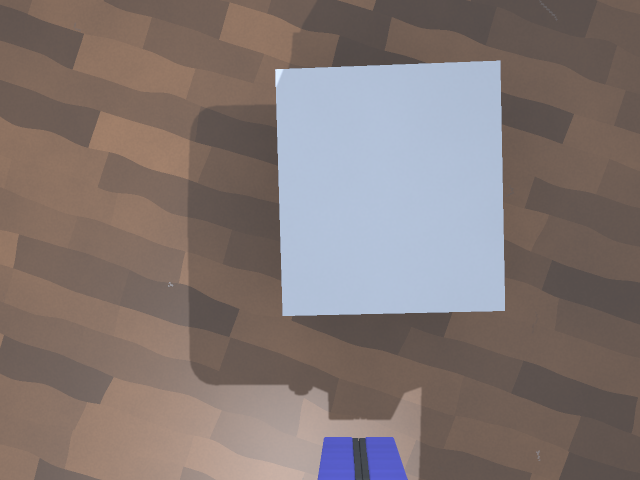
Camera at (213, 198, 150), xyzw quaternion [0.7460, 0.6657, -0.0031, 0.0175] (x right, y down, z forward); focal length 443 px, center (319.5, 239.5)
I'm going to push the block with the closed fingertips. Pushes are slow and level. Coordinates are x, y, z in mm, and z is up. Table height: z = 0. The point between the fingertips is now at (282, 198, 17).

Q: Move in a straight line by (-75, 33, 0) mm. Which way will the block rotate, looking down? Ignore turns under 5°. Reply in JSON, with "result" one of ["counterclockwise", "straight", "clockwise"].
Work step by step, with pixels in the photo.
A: The push goes from (358, 454) to (441, 194).
In the photo, it goes mostly up.
The center of mass is at (383, 194).
The push's line passes right of the center of mass.
Pushing up, right of the center of mass, turns it counterclockwise.
Answer: {"result": "counterclockwise"}

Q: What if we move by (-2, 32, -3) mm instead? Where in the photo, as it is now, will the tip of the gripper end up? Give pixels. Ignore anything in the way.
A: (460, 433)

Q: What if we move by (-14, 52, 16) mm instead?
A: (556, 414)
